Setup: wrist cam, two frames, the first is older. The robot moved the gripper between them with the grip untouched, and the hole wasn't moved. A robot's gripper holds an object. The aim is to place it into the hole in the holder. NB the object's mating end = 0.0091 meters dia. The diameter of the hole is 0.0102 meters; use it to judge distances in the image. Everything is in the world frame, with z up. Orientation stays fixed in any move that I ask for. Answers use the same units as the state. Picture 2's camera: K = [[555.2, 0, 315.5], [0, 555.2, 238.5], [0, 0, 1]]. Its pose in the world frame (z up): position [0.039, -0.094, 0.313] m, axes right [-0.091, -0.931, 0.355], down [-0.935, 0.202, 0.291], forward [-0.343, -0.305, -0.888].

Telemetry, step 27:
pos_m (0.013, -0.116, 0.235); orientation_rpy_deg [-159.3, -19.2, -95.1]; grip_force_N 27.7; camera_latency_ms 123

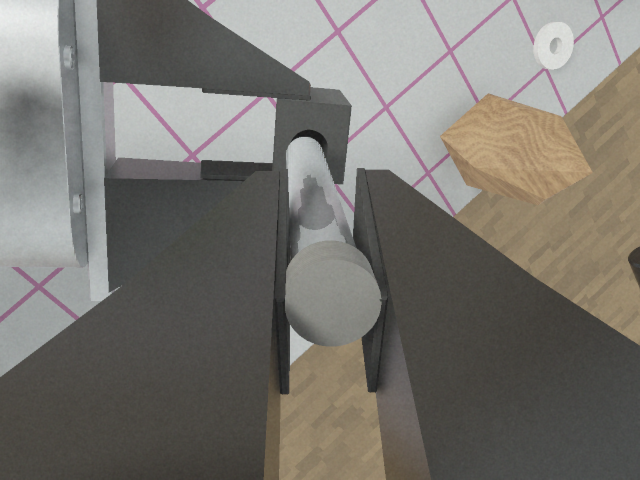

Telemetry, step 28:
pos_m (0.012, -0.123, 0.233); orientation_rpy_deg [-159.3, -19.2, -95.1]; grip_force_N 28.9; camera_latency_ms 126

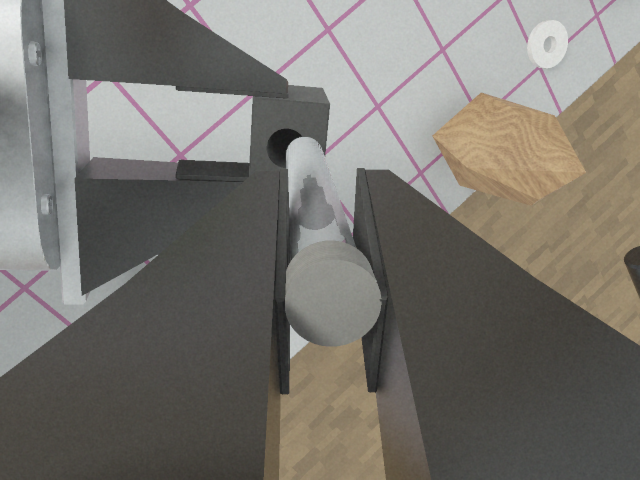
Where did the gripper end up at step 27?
(0.013, -0.116, 0.235)
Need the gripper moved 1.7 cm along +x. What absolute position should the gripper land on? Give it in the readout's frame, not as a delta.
(0.029, -0.123, 0.233)
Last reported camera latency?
126 ms
